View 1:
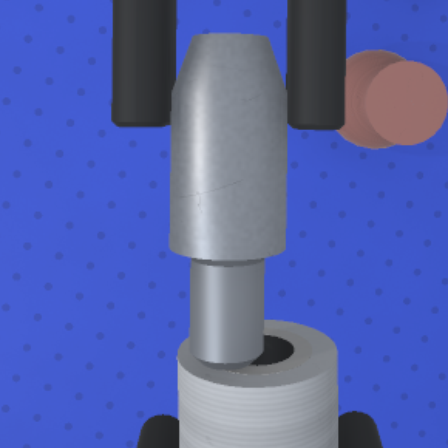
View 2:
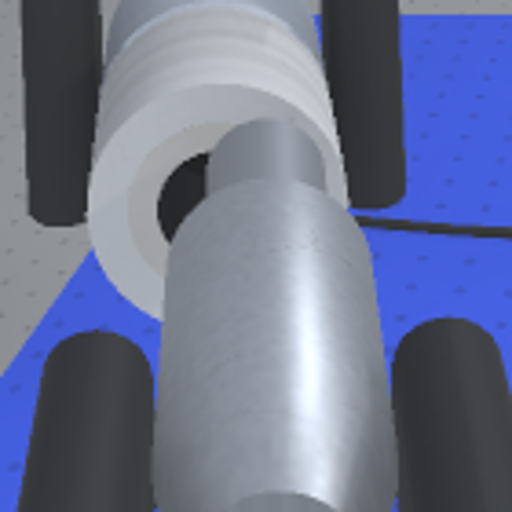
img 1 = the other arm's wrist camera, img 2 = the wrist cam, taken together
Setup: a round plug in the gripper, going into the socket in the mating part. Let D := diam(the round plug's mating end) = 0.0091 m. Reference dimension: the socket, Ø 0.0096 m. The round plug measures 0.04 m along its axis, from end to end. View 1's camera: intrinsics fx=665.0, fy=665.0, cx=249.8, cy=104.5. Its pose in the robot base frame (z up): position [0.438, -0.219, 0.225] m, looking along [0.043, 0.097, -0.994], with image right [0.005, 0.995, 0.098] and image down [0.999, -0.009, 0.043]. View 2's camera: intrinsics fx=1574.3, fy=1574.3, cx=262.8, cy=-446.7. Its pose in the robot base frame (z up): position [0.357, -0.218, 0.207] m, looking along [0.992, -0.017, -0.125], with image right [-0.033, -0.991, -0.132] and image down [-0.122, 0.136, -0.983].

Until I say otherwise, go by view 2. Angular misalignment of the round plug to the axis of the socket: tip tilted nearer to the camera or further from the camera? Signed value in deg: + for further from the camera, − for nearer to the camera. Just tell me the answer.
-3
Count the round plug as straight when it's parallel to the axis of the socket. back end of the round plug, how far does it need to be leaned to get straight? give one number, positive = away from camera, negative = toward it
-3°
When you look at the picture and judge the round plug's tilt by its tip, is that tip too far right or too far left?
The tip is too far right.
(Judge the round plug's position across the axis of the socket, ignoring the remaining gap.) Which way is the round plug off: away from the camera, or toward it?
toward
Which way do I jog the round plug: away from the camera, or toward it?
away
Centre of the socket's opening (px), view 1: (257, 349)
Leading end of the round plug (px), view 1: (226, 359)
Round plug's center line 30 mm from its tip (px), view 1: (229, 116)
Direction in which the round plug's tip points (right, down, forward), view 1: [-0.01, 1.00, 0.01]
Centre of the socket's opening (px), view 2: (218, 208)
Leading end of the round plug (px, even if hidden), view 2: (265, 164)
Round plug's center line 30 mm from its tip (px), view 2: (274, 438)
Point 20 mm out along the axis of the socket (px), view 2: (223, 367)
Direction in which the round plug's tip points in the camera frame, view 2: [-0.02, -0.16, 0.99]
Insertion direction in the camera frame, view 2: [-0.05, -0.11, 0.99]
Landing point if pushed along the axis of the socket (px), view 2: (265, 162)
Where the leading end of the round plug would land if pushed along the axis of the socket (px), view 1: (226, 362)
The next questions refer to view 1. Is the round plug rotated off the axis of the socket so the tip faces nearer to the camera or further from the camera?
Nearer
